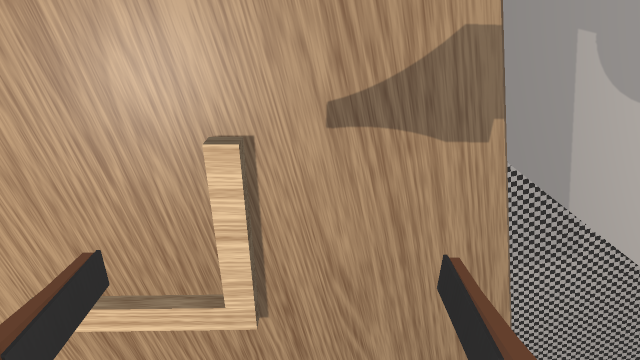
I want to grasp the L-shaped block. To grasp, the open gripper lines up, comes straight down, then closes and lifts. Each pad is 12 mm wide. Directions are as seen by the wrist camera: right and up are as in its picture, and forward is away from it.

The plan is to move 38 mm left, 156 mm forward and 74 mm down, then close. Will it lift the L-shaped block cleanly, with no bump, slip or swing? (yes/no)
no

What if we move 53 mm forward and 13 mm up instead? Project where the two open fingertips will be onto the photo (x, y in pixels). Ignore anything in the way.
(178, 205) and (399, 209)

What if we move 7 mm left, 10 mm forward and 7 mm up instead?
(102, 236) and (407, 240)

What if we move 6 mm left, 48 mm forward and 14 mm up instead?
(157, 205) and (386, 208)
